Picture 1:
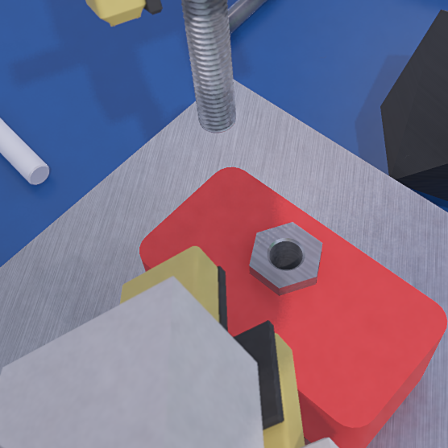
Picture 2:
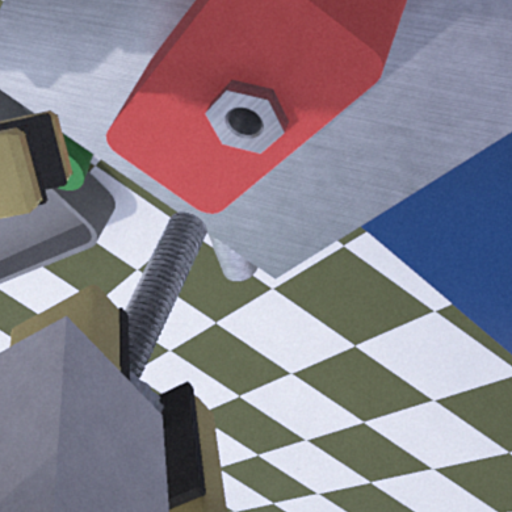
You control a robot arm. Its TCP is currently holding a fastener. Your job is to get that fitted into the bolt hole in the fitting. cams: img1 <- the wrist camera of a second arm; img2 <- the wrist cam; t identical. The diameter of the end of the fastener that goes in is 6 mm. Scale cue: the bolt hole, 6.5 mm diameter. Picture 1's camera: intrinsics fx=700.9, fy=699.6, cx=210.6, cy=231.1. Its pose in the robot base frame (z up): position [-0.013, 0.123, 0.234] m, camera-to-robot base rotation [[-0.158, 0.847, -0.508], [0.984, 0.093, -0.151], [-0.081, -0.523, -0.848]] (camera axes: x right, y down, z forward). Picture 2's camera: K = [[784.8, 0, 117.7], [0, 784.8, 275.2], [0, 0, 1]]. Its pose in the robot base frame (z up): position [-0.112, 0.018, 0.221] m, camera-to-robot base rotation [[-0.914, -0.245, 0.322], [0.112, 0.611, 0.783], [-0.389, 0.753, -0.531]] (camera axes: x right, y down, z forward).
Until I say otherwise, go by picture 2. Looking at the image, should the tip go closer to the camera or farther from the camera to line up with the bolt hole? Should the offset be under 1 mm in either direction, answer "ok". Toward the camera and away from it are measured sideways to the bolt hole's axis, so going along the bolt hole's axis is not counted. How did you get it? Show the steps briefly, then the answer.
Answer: Picture 2: tip at (188, 225), bolt hole at (244, 123)
Picture 1: tip at (217, 119), bolt hole at (286, 254)
Let g be the gap along the axis, d the offset away from picture 2's camera, and s the offset to the right in picture 2
s ≈ -1.1 mm
In picture 2 it looks 16.6 mm out along the axis: 0.7 g + 0.72 d = 16.6
In picture 1 it looks -11.0 mm across the axis (right is positive): 0.92 d + 0.4 s = -11.0
Solving: g = 35.5 mm, d = -11.5 mm
So: farther
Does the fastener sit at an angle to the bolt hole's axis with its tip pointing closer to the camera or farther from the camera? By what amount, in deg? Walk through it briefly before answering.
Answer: If it were straight, the fastener would be seen about 52° from end-on
It's seen about 52° from end-on
Its rear end leans 52 - 52 = 0°
So: 0°
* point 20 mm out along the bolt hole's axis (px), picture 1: (287, 196)
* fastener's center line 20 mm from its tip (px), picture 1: (206, 19)
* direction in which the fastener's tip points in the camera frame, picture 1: [0.08, 0.52, 0.85]
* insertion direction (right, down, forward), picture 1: [0.08, 0.52, 0.85]
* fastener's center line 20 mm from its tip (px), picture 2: (137, 332)
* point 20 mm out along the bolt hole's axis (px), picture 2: (208, 199)
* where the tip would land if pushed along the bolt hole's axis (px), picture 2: (259, 75)
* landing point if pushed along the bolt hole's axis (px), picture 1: (230, 237)
